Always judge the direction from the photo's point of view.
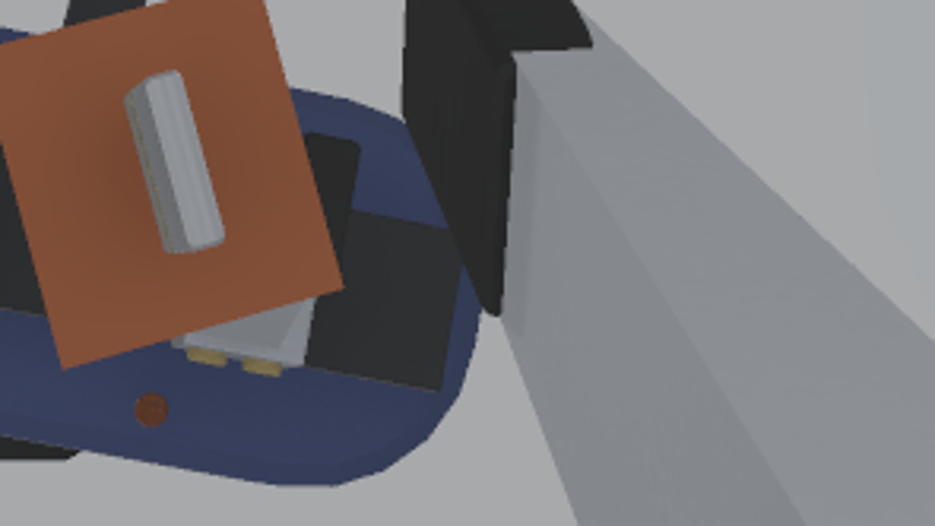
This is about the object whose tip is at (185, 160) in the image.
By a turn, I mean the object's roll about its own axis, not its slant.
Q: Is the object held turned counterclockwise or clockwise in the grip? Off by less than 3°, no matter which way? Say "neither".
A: Counterclockwise
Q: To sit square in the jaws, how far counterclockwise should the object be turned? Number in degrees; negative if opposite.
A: -27
